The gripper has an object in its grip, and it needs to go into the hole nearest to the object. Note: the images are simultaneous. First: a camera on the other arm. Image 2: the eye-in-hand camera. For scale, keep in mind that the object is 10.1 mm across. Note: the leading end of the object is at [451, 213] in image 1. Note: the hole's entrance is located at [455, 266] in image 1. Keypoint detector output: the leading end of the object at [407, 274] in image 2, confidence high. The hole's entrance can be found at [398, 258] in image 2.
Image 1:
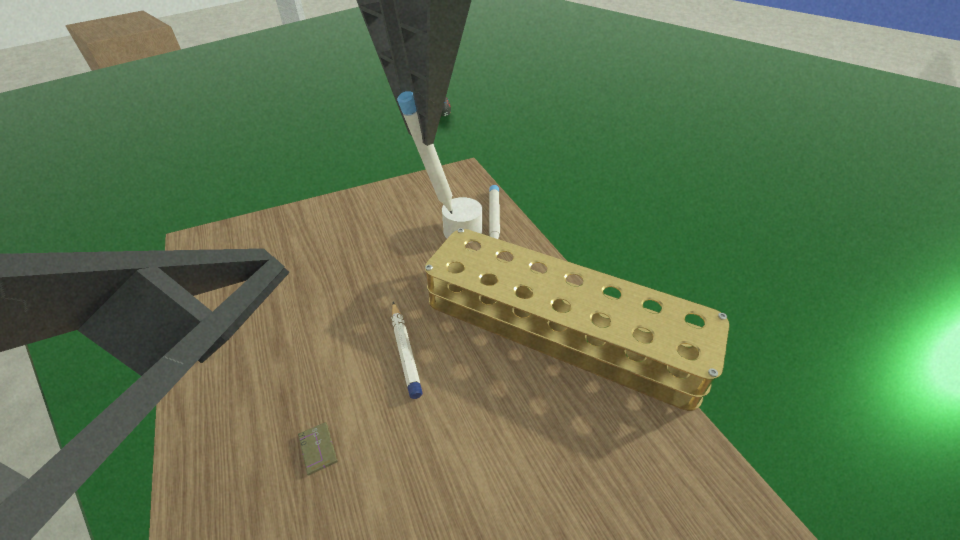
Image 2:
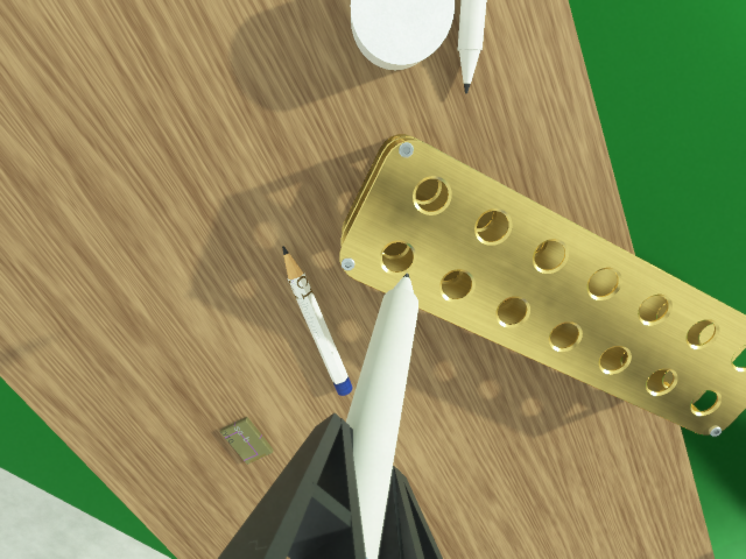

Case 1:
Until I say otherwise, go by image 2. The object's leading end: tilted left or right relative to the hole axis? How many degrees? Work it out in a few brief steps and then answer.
Leading end at [407, 274]
50 mm back along its center line: [381, 387]
If it were straight, that would be at [435, 362]
The difference has a component of 60.4 px left
At about 4.79 px/mm, that's 60.4 / 4.79 = 12.6 mm
Its back end leans asin(12.6 / 50) = 15° that way, so its leading end points right
=> right, 15°
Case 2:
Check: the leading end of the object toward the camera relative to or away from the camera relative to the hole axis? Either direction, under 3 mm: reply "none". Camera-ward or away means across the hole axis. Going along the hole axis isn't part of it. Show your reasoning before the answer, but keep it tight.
Image 2: leading end at [407, 274], hole at [398, 258]
Image 1: leading end at [451, 213], hole at [455, 266]
Let g be the gap along the axis, d the offset away from image 2's camera, and s the offset to the right in image 2
s ≈ 1.4 mm
In image 2 it looks 5.7 mm out along the axis: 0.34 g + 0.94 d - 0.01 s = 5.7
In image 1 it looks 38.3 mm out along the axis: 0.72 g - 0.67 d + 0.15 s = 38.3
Solving: g = 43.8 mm, d = -9.8 mm
=> toward
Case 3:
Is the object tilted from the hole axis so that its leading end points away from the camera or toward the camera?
toward
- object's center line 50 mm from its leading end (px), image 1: [430, 159]
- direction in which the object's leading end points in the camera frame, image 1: [0.23, 0.60, 0.77]
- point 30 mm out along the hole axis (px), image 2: [406, 286]
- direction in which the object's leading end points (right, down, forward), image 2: [0.18, -0.49, 0.85]
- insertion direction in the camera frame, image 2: [-0.04, -0.37, 0.93]
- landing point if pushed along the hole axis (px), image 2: [394, 235]
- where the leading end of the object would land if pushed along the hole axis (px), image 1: [454, 258]
